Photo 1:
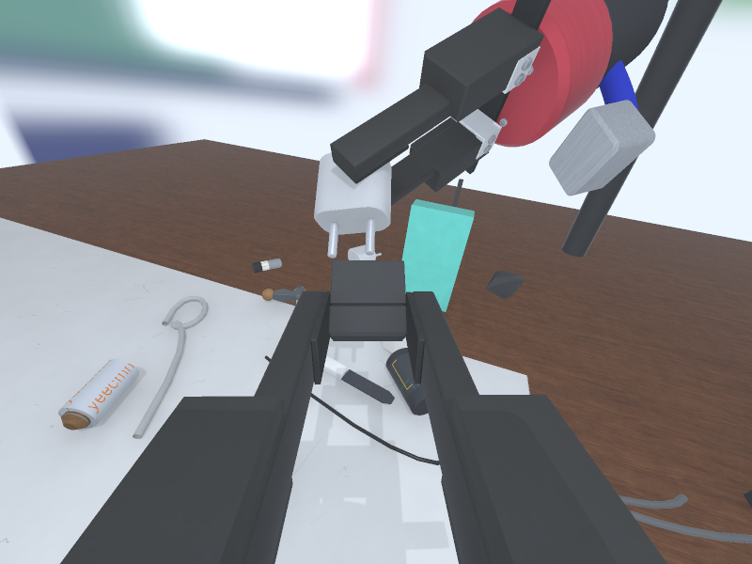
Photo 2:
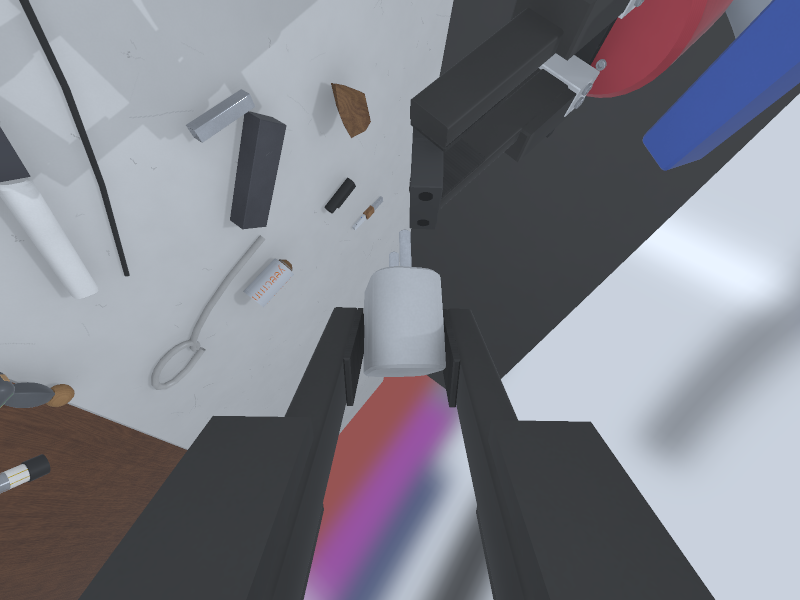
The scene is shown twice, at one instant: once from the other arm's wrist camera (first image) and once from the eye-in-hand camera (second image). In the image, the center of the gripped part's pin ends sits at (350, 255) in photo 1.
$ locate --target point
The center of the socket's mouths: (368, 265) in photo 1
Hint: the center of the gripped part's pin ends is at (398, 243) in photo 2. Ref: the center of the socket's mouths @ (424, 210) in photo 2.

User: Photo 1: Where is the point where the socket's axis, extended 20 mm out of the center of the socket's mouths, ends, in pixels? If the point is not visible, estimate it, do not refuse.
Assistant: (368, 227)
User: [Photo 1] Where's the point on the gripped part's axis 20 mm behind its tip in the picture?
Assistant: (352, 218)
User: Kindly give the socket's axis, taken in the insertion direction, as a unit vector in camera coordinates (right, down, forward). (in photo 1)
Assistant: [0.01, 0.92, -0.39]
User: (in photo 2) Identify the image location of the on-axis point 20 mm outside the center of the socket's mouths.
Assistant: (422, 257)
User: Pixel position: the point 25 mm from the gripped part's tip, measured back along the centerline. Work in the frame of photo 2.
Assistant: (400, 301)
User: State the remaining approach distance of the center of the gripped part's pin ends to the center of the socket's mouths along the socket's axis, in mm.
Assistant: 10.3 mm
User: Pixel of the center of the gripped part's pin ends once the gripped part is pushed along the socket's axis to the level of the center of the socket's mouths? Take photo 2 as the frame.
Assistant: (400, 221)
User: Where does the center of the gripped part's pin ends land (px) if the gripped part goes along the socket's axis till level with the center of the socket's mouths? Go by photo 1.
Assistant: (349, 274)
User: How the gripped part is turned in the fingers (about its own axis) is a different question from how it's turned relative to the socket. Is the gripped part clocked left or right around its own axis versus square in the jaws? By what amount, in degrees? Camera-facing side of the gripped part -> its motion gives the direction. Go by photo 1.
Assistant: 13.8° left
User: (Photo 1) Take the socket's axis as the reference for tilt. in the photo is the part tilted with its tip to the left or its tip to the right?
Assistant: left
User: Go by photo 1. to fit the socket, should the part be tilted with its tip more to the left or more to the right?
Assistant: right
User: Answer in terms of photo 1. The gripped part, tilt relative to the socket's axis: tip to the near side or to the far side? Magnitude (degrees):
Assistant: 4.4° to the far side
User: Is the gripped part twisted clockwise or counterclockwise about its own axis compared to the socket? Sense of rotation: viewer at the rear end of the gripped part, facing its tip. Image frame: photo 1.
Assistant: clockwise
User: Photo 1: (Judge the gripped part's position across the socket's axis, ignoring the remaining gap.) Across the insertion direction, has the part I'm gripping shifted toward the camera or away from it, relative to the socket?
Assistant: It has shifted away from the camera.
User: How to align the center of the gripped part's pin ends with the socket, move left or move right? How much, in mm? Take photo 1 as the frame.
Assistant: 8.2 mm right
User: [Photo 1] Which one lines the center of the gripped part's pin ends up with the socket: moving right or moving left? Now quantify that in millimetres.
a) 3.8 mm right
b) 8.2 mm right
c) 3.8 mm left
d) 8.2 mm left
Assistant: b
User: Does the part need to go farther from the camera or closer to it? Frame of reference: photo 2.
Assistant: Closer to the camera, by 8.7 mm.
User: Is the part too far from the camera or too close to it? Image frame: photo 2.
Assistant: Too far from the camera, by 8.7 mm.
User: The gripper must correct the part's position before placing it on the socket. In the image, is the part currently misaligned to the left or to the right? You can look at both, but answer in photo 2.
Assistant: To the left
